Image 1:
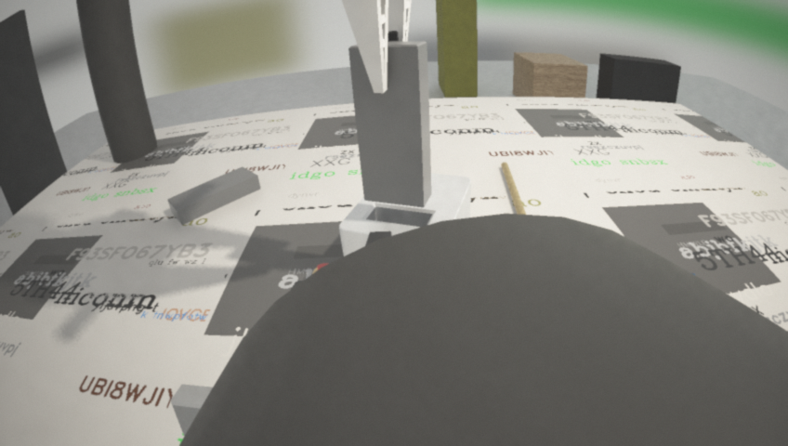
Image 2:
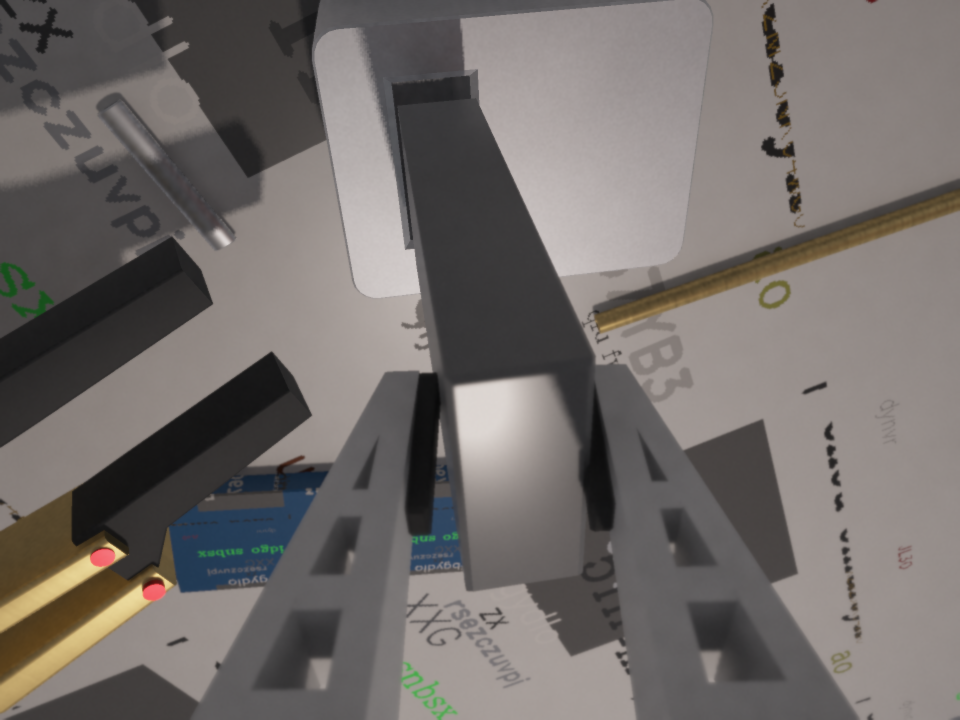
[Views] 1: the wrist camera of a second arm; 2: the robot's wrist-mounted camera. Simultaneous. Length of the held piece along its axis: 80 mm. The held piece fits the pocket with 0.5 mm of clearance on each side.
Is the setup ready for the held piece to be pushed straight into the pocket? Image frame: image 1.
Yes. It's lined up and straight, so slide it straight in.
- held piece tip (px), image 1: (398, 198)
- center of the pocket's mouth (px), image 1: (398, 214)
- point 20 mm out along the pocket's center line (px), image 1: (396, 181)
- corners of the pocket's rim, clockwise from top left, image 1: (375, 204), (432, 211), (424, 226), (364, 217)
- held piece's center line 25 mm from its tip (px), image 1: (395, 154)
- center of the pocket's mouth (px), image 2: (438, 165)
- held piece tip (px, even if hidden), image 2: (443, 186)
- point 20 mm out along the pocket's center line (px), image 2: (449, 207)
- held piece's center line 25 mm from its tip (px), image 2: (459, 247)
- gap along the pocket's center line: 10 mm
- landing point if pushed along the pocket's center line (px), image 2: (438, 166)
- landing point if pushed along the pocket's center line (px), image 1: (399, 214)
